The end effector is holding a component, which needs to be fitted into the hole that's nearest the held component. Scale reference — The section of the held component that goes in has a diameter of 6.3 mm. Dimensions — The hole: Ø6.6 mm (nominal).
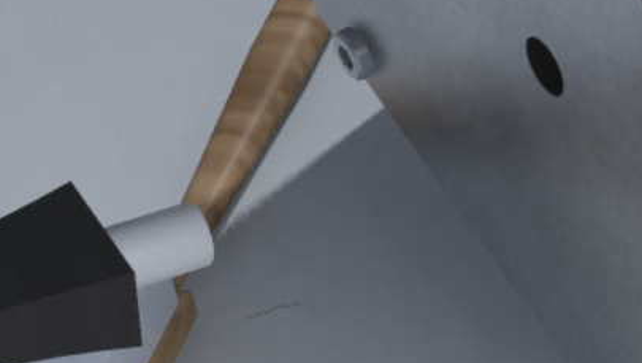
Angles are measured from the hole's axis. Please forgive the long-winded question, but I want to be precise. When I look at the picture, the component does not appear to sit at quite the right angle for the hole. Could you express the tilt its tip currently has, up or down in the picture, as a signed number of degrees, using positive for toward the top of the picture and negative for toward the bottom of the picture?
-9.2°
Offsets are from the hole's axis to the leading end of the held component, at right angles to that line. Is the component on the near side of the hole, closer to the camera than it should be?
No
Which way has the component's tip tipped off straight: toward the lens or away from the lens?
Away from the lens, by 4.0°.
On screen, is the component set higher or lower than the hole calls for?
higher
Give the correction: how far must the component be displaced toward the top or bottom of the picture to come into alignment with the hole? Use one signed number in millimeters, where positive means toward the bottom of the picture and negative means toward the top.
+1 mm
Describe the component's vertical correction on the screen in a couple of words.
Move it down
